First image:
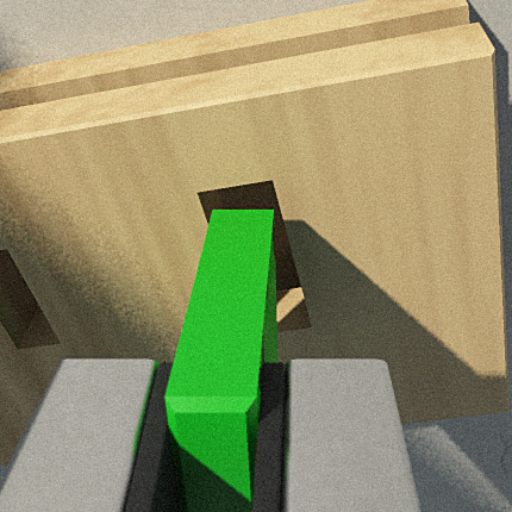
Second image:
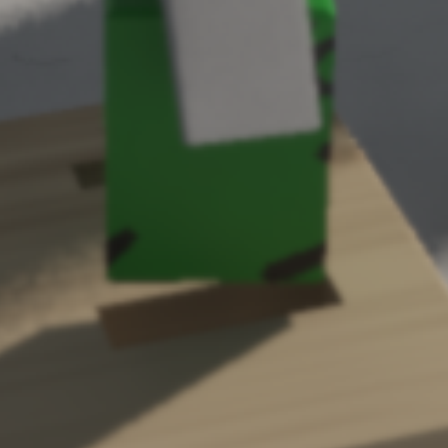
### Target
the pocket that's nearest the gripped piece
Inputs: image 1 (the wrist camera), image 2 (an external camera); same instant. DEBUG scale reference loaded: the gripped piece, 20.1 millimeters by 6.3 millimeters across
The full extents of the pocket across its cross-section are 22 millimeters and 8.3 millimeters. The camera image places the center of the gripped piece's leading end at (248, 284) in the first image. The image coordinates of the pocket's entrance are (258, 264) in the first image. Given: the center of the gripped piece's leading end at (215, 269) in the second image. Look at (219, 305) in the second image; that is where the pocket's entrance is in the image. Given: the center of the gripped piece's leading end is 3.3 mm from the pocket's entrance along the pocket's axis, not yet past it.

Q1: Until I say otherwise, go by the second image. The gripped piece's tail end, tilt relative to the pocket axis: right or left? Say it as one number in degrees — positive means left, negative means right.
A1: -6
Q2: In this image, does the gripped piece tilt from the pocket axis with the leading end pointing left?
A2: yes
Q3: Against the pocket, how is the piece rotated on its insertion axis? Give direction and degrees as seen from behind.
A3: Clockwise 11°
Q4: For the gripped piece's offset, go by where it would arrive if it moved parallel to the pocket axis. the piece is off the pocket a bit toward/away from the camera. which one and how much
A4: away, 1.0 mm
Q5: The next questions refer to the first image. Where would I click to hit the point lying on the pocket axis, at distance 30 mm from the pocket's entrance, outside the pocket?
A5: (235, 510)
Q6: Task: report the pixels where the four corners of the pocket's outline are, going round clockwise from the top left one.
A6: (196, 192), (272, 179), (312, 327), (246, 336)
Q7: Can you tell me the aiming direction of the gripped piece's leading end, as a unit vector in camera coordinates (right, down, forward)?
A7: [0.00, -0.48, 0.88]
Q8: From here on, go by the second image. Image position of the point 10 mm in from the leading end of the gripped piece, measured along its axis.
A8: (216, 174)
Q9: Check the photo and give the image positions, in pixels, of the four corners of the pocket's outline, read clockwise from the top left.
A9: (94, 306), (322, 263), (345, 304), (112, 350)
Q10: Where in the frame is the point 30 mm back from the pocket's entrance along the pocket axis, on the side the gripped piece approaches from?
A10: (190, 13)
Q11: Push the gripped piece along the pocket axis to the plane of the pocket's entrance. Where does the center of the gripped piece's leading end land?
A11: (218, 300)
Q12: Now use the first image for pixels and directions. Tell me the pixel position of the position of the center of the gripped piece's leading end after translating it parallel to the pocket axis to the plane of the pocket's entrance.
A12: (250, 265)
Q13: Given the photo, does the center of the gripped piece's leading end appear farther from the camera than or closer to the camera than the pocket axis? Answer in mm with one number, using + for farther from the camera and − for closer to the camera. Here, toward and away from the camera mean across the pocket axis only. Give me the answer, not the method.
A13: +0.2
